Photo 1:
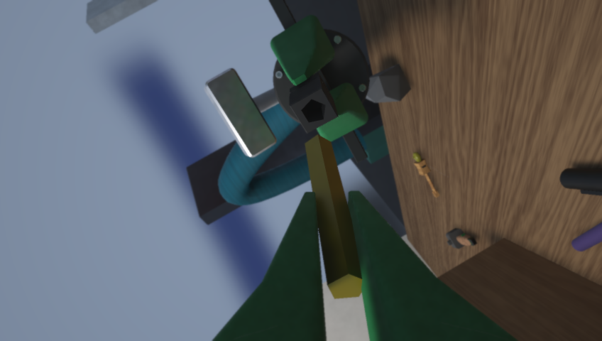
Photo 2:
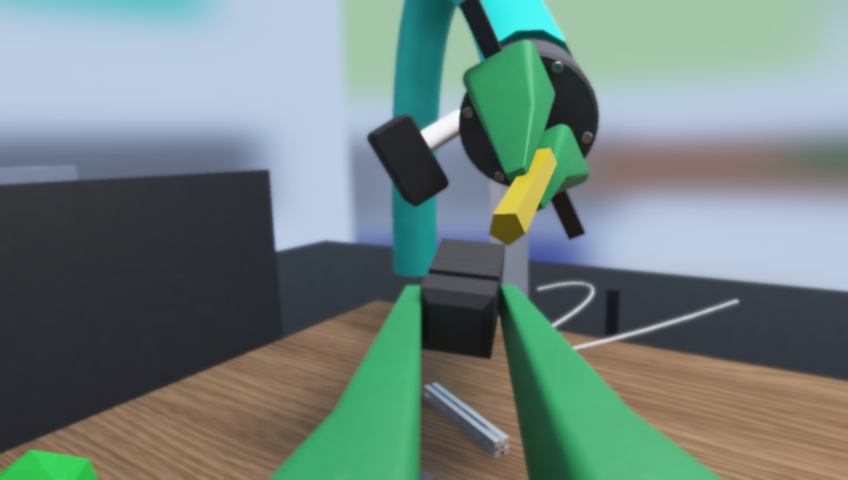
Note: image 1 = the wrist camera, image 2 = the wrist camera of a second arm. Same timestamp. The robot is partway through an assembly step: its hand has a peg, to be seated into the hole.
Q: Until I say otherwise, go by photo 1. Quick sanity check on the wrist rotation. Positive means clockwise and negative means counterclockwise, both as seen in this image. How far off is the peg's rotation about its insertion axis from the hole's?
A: 10°
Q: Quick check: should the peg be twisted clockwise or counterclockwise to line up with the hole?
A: counterclockwise
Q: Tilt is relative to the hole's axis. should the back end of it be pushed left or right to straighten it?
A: left
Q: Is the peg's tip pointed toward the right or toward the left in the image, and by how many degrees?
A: Toward the left, 2°
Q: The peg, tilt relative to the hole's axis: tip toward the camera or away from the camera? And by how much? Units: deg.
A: toward, 7 deg
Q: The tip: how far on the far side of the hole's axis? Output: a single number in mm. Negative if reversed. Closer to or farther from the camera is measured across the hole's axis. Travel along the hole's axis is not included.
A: 7
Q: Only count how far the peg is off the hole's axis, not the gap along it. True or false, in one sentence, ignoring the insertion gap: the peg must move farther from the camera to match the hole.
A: False, it must not move farther from the camera.
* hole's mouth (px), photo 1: x=314, y=111
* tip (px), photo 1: x=317, y=146
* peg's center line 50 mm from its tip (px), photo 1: x=340, y=253
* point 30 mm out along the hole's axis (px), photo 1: x=318, y=144
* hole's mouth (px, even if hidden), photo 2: x=472, y=268
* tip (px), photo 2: x=506, y=228
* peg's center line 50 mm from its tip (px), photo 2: x=538, y=168
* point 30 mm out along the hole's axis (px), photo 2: x=487, y=217
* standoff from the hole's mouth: 18 mm
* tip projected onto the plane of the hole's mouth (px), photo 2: x=499, y=260
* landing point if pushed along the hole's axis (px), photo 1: x=315, y=126
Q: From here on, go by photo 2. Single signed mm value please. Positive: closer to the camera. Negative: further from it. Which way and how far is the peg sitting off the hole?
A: 4
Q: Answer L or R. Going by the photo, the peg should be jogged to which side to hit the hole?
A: L
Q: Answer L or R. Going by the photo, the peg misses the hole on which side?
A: R
